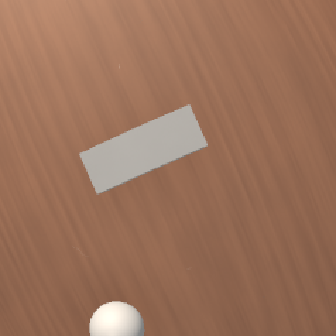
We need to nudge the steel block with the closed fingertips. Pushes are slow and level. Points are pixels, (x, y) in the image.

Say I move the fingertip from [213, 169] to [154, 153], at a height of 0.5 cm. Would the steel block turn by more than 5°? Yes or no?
Yes
